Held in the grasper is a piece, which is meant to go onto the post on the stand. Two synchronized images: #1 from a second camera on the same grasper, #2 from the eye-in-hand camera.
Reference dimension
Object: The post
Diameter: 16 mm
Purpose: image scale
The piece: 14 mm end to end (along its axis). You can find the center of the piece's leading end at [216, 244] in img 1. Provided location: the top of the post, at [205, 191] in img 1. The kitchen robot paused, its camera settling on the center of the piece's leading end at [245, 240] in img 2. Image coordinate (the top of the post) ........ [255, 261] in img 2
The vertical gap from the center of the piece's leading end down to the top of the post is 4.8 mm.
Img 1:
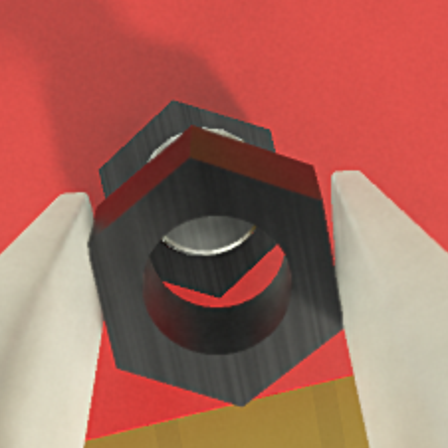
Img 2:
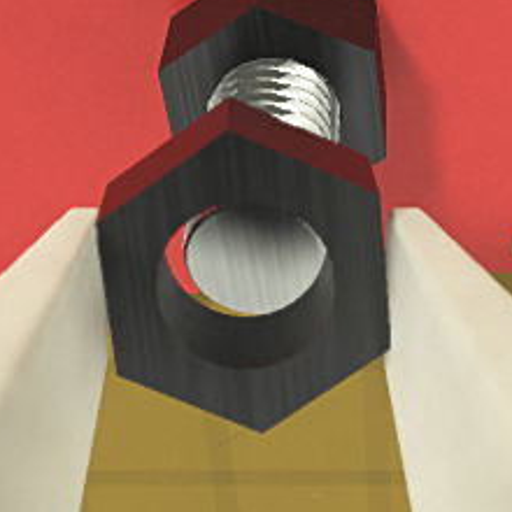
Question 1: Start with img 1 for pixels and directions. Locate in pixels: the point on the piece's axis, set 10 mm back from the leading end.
[217, 274]
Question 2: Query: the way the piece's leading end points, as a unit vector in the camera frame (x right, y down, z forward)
[0.00, -0.35, 0.94]
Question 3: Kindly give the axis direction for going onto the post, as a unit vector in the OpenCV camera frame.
[-0.05, -0.01, 1.00]
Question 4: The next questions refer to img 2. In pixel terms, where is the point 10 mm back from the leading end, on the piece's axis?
[245, 274]
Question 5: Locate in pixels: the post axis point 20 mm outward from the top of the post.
[239, 393]
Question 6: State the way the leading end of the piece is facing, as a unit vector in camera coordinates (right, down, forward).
[0.00, -0.35, 0.94]
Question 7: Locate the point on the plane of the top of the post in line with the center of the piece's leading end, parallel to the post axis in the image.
[249, 211]
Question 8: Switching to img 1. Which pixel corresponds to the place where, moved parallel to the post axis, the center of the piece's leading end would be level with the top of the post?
[214, 243]
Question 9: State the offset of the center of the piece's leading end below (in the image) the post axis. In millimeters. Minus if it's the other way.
+6
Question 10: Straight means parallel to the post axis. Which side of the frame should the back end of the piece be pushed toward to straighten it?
Right
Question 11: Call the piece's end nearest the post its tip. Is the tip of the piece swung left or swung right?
It's swung right.
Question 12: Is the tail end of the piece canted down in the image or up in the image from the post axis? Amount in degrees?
down, 19.8°
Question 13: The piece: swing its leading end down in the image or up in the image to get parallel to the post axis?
down
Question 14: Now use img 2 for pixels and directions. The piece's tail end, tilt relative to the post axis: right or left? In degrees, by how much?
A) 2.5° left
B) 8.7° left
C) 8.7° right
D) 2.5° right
D
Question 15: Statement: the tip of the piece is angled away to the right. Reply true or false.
false
